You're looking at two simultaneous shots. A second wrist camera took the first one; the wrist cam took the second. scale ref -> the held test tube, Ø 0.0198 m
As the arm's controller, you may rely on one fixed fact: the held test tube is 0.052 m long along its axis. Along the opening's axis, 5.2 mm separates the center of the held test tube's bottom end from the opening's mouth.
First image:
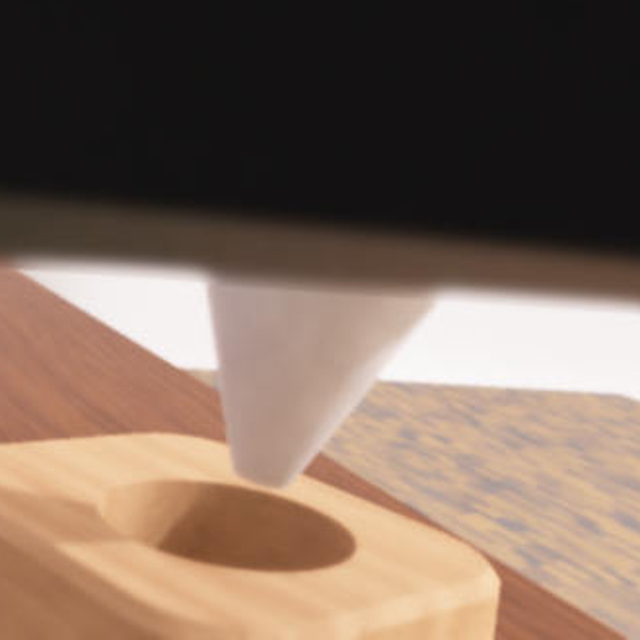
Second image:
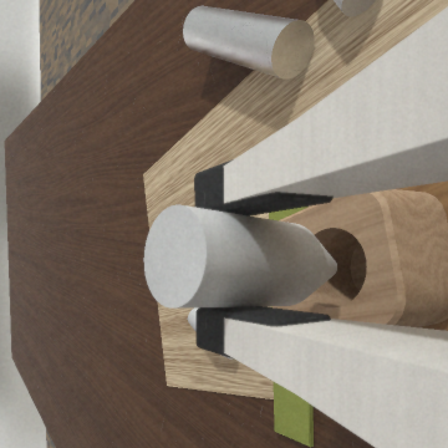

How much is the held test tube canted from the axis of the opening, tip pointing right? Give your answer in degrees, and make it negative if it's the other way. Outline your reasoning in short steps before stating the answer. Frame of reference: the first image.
Tip at (261,475)
10 mm back along its center line: (291,359)
If it were straight, that would be at (277,355)
The difference has a component of 15.1 px right
At about 12.34 px/mm, that's 15.1 / 12.34 = 1.2 mm
Its tail end leans asin(1.2 / 10) = 7° that way, so its tip points left
So: -7
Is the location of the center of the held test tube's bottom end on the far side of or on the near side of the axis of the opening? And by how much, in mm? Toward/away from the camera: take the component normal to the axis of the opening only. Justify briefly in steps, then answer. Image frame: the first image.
The first image: tip at (261,475), opening at (226,521)
The second image: tip at (328,267), opening at (329,268)
Let g be the gap along the axis, d the offset away from the first image's camera, and s the offset to the right in the first image
s ≈ 2.4 mm
In the first image it looks 4.0 mm out along the axis: 0.95 g + 0.3 d = 4.0
In the second image it looks -0.1 mm across the axis (down is positive): -0.59 d - 0.8 s = -0.1
Solving: g = 5.2 mm, d = -3.1 mm
So: near side, 3.1 mm
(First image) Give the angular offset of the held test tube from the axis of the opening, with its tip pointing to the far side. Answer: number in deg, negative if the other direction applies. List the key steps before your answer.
If it were straight, the held test tube would be seen about 75° from end-on
It's seen about 71° from end-on
Its tail end leans 75 - 71 = 4° to the near side, so its tip points to the far side
So: +4
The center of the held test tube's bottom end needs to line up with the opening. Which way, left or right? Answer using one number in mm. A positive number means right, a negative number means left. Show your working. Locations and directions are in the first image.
Tip at (261,475), opening at (226,521)
Gap along the axis ≈ 5.2 mm
Pushed straight in, it lands at (253,537)
Its miss has a component of 28.7 px right
Scale that way ≈ 12.02 px/mm
Offset = 28.7 / 12.02 = 2.4 mm
So: -2.4
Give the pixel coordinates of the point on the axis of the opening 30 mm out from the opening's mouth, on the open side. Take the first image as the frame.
(271,173)
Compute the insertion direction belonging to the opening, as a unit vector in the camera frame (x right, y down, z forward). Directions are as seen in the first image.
[-0.13, 0.99, 0.01]
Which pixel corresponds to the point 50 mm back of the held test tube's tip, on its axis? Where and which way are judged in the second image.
(179,257)
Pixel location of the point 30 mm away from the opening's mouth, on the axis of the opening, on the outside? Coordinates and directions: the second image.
(244,271)
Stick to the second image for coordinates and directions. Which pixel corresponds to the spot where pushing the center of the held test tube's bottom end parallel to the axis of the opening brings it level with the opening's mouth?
(342,267)
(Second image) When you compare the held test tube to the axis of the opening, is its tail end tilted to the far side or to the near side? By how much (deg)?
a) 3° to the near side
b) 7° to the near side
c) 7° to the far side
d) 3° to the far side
b
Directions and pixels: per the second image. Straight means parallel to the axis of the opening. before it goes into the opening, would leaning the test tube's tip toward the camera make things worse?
no
